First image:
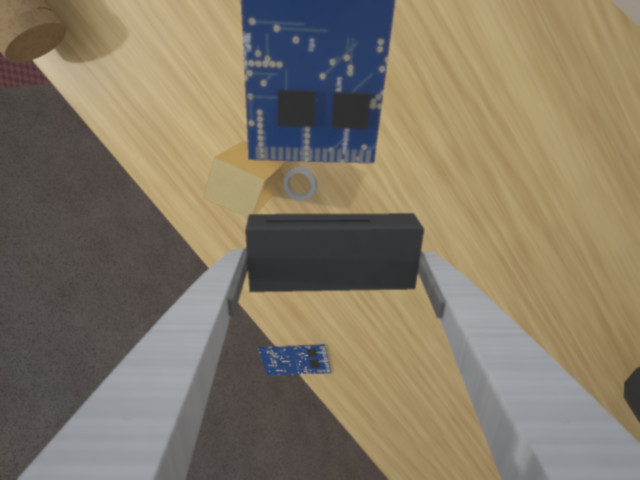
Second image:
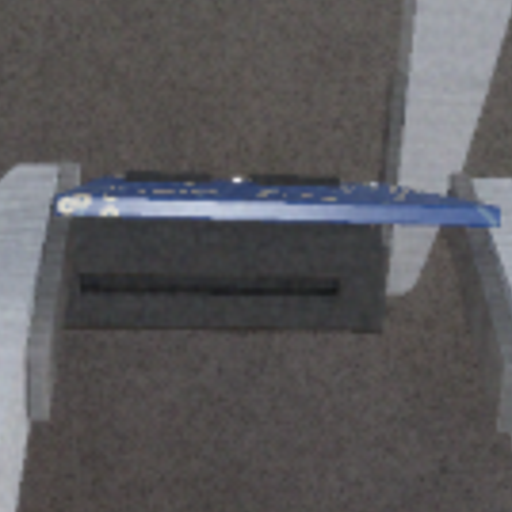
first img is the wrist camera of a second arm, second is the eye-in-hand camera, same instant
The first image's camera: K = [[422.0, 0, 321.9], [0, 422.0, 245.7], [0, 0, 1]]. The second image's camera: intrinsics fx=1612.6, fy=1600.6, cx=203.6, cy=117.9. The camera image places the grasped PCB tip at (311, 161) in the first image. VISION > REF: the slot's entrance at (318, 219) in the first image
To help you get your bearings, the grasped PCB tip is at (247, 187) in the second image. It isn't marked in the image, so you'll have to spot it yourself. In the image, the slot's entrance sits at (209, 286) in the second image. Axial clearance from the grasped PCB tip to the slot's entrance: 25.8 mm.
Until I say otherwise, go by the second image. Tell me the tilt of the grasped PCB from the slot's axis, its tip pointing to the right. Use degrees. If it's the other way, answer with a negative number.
+1
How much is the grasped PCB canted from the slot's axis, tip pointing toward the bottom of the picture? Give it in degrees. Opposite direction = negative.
+7
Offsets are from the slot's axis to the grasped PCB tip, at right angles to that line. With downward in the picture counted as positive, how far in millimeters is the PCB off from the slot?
-17.6 mm
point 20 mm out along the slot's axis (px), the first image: (320, 162)
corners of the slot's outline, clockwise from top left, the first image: (266, 218), (369, 218), (370, 221), (266, 221)
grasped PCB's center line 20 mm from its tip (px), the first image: (315, 86)
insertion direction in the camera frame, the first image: [-0.02, 0.89, 0.46]
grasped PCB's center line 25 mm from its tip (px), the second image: (255, 193)
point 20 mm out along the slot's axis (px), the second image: (214, 319)
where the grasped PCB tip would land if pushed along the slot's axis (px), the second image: (237, 161)
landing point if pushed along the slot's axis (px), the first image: (310, 243)
